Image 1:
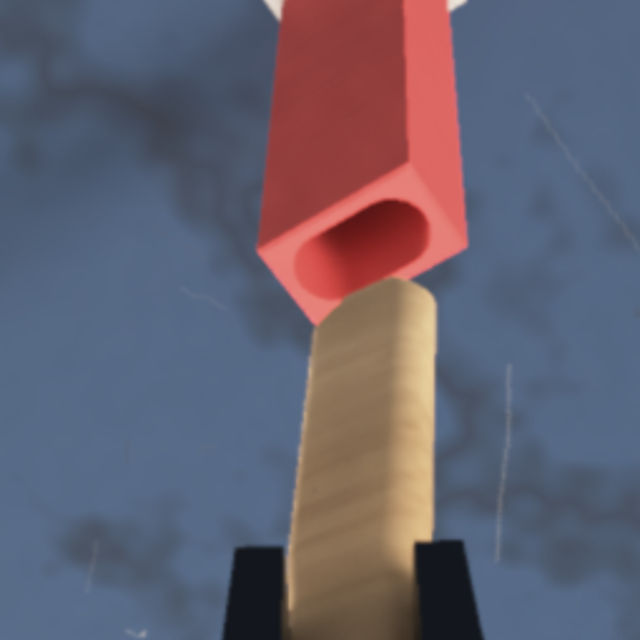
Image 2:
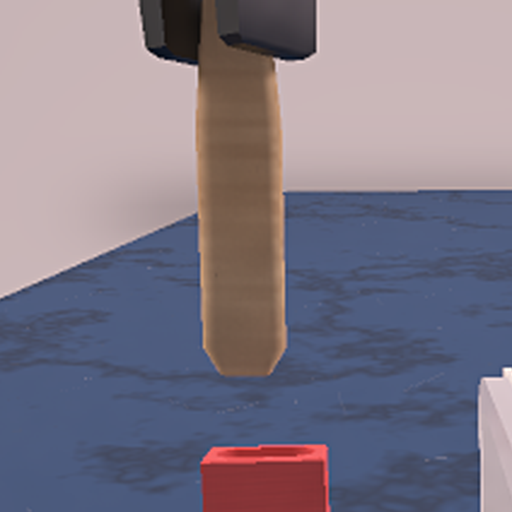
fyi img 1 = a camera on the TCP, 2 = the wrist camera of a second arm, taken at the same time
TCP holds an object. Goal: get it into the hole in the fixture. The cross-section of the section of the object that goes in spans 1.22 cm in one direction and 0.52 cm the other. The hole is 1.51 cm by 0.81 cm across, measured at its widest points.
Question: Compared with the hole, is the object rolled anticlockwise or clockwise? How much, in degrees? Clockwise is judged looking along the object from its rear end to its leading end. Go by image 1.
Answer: Clockwise, 4°
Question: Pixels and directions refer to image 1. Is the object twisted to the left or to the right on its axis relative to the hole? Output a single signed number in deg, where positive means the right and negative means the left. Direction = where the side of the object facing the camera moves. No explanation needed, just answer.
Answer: 4
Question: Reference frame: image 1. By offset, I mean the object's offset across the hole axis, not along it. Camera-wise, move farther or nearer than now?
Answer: Farther
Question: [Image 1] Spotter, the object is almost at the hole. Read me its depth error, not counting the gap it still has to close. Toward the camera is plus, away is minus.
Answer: +2.3 mm
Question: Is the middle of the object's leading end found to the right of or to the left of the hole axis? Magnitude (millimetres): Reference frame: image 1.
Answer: Right, 1.4 mm
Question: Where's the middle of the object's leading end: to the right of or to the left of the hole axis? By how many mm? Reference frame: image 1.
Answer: Right, 1.4 mm
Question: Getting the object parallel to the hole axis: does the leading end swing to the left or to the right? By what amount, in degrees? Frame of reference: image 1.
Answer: Left, 2°
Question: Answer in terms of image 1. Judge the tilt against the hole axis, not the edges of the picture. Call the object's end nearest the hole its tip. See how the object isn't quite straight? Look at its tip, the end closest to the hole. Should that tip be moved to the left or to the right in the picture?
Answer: Left
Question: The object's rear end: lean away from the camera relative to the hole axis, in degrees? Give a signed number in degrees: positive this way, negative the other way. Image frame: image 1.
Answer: -1
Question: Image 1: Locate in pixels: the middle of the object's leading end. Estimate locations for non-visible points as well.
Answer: [375, 298]
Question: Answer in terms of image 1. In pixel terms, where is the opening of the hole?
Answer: [361, 250]
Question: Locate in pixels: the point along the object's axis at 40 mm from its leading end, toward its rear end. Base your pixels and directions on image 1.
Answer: [356, 590]
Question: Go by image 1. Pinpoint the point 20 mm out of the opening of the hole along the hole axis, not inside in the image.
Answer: [360, 368]
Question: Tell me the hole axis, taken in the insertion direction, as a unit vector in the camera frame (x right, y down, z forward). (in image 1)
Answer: [0.03, -0.70, 0.71]
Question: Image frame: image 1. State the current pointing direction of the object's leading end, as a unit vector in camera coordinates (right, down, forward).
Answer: [0.06, -0.69, 0.72]
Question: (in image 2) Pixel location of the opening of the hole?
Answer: [265, 452]
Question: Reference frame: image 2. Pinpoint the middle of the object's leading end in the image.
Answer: [245, 374]
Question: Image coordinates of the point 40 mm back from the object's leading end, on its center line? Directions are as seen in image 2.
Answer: [237, 91]
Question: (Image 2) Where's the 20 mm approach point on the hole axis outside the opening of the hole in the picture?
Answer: [259, 320]
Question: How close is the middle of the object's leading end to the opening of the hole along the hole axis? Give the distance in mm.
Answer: 12.1 mm
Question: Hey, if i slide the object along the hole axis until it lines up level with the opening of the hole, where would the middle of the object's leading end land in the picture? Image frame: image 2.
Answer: [249, 454]
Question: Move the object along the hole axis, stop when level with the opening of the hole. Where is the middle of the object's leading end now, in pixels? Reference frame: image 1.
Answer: [375, 231]
